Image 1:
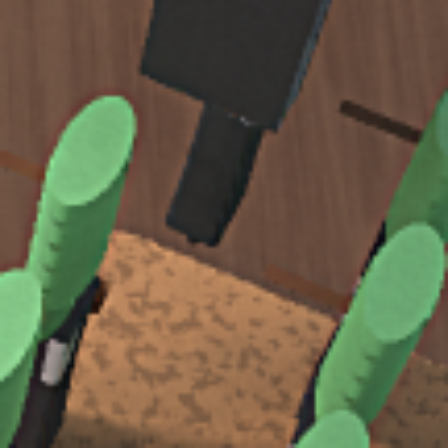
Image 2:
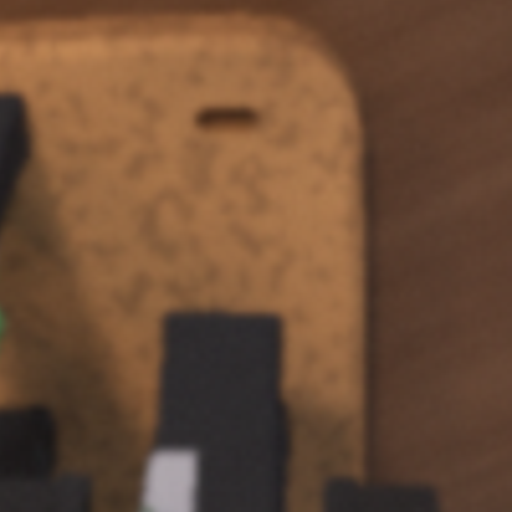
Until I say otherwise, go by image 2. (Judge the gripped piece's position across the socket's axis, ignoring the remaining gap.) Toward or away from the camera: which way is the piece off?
Away from the camera
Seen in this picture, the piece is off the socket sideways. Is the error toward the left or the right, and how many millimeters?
Toward the right, 1 mm
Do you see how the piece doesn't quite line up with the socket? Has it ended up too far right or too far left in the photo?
It's ended up too far right.
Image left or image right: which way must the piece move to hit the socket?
Image left
